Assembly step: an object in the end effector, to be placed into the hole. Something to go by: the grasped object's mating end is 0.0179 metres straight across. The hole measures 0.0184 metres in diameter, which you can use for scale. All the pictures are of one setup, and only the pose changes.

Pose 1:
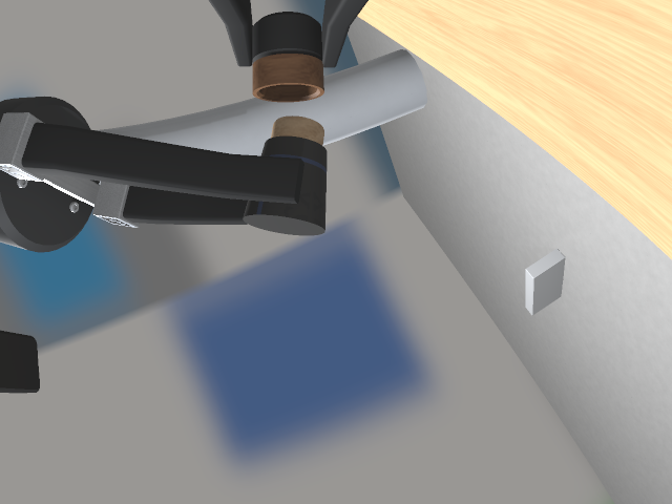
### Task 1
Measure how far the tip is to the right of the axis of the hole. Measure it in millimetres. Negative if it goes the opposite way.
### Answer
3
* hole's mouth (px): [288, 93]
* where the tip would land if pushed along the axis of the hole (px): [298, 104]

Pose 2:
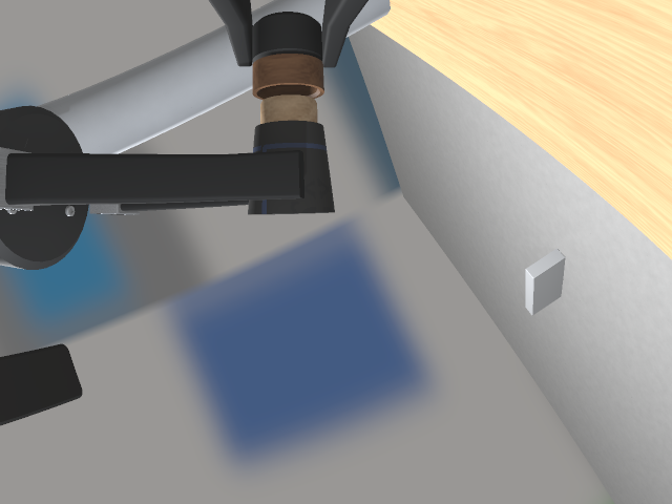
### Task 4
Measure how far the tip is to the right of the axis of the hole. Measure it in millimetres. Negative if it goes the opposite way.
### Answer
0
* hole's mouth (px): [288, 93]
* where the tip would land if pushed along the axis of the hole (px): [288, 93]

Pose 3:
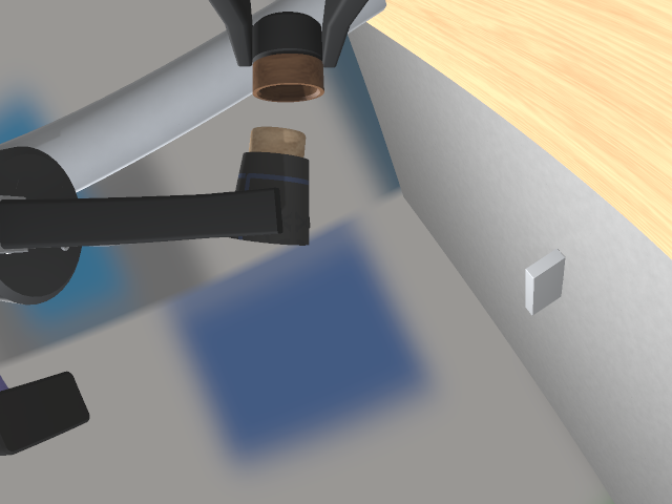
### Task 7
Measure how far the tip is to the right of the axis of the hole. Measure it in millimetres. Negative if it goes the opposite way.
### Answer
-3
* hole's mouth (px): [288, 93]
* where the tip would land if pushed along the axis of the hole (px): [278, 98]

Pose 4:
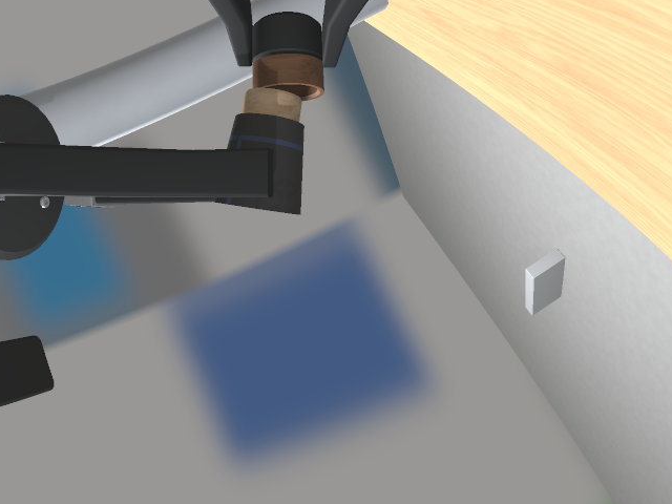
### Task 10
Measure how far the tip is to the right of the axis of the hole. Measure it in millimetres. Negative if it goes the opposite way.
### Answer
-5
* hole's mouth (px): [288, 93]
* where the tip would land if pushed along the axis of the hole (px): [273, 91]

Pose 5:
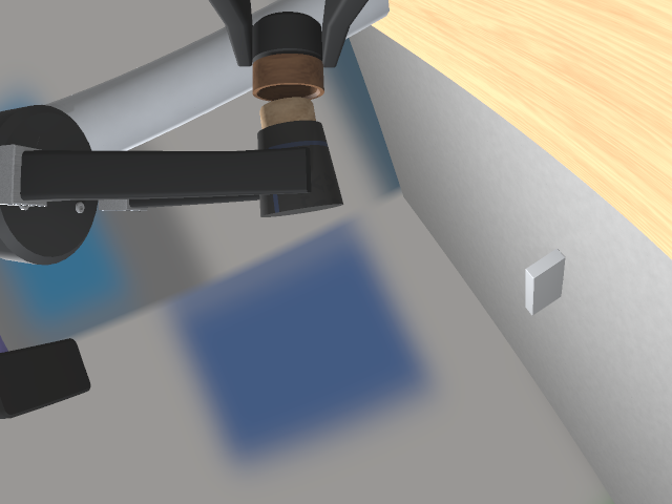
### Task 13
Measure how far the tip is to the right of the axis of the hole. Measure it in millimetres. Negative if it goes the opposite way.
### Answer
-1
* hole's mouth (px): [288, 93]
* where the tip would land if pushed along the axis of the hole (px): [286, 99]

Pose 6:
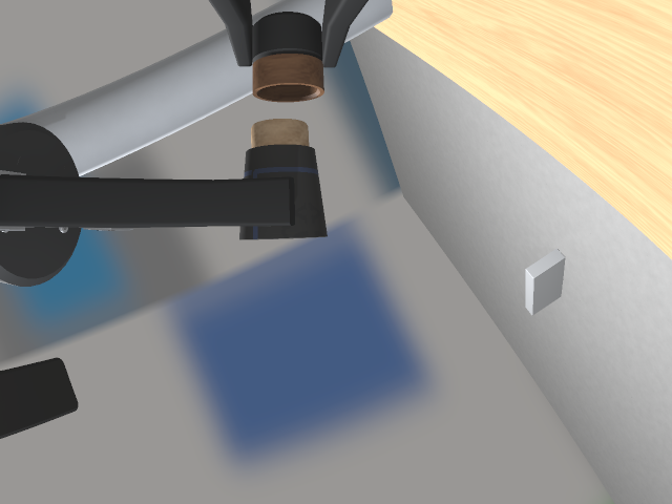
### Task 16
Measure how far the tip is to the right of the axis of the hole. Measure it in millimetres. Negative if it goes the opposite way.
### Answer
-3
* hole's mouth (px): [288, 93]
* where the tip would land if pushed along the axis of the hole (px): [278, 93]
